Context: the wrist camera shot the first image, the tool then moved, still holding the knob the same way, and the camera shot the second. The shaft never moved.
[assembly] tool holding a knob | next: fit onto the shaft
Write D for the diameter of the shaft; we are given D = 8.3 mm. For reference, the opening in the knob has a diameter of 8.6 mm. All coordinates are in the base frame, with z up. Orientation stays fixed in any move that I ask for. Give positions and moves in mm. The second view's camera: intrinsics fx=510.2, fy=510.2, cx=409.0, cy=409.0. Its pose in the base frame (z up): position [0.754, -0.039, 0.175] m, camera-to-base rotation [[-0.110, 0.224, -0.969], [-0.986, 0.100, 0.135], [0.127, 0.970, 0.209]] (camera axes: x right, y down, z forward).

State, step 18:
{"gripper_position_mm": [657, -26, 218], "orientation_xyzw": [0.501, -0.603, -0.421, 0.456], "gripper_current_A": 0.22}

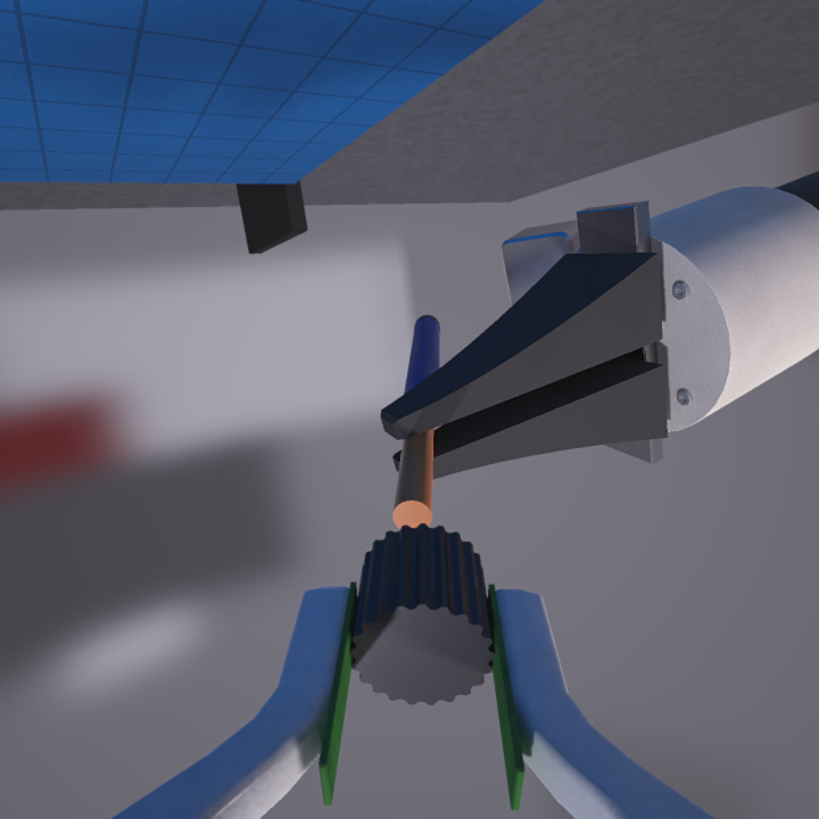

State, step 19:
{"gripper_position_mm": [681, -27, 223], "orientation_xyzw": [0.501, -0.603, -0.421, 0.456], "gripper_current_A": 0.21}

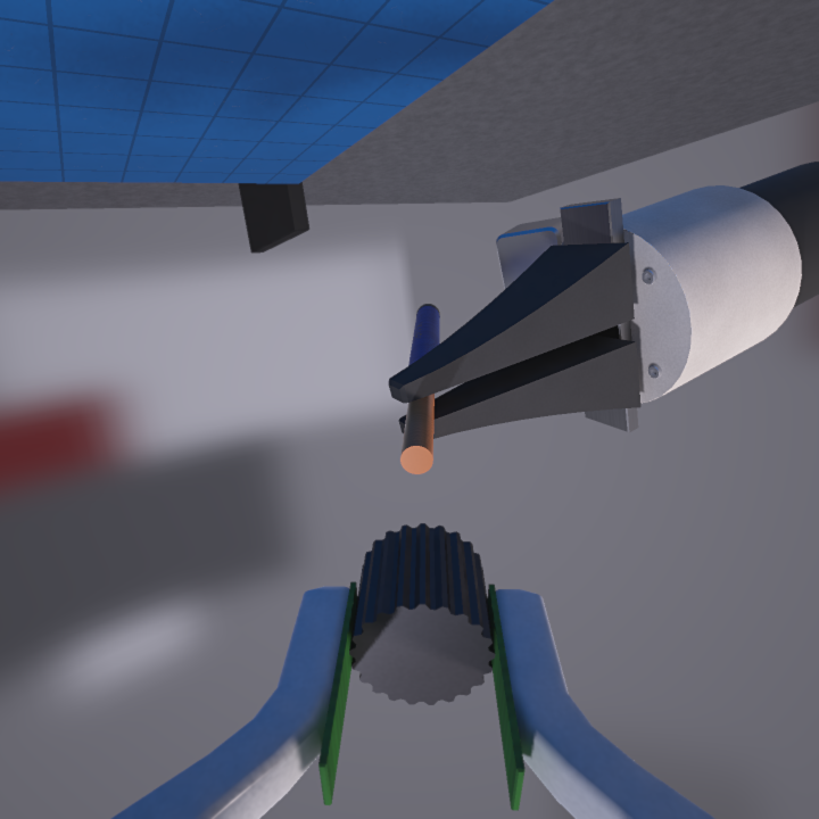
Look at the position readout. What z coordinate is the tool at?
223

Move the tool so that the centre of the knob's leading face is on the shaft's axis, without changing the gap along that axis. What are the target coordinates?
[681, -24, 225]
